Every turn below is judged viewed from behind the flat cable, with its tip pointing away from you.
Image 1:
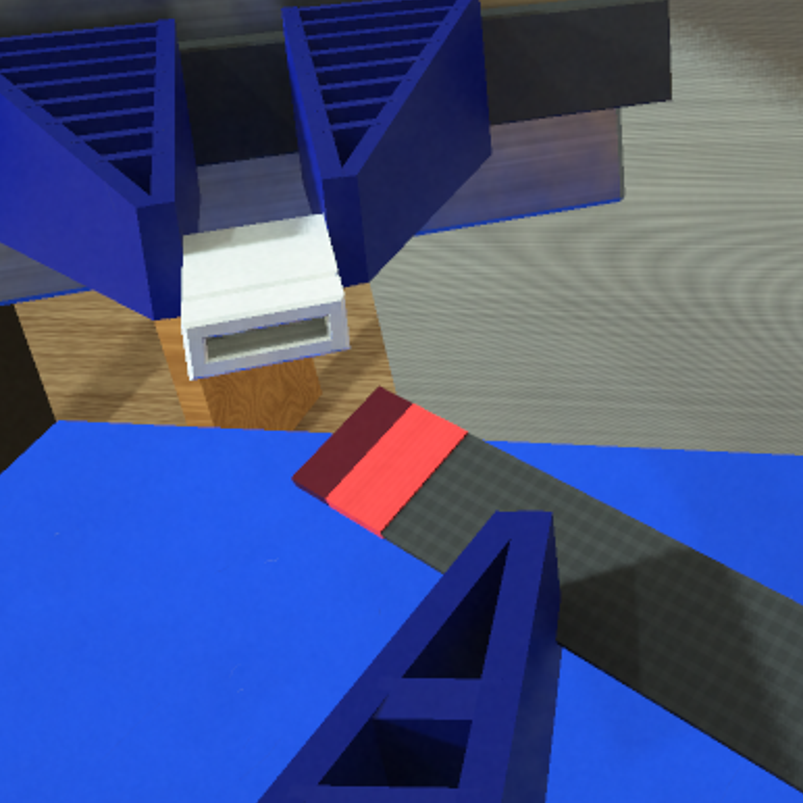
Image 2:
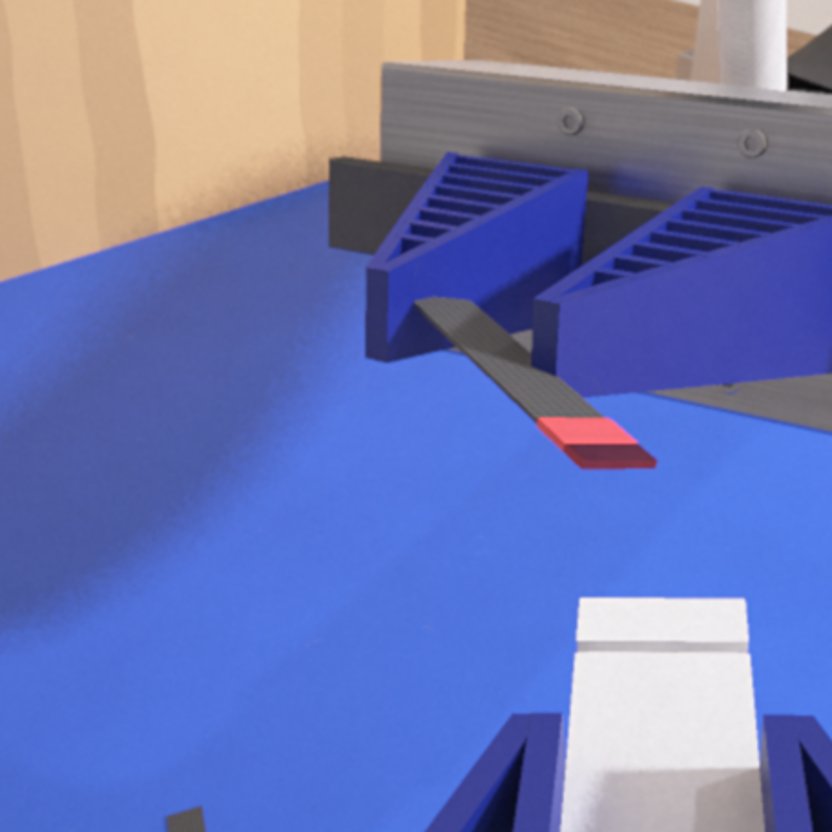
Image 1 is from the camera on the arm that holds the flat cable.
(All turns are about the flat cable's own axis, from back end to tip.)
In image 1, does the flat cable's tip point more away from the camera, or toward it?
away

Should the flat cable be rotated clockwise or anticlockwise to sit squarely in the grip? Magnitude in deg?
19.2 degrees clockwise

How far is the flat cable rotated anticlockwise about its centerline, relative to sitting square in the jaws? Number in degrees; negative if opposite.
19.2
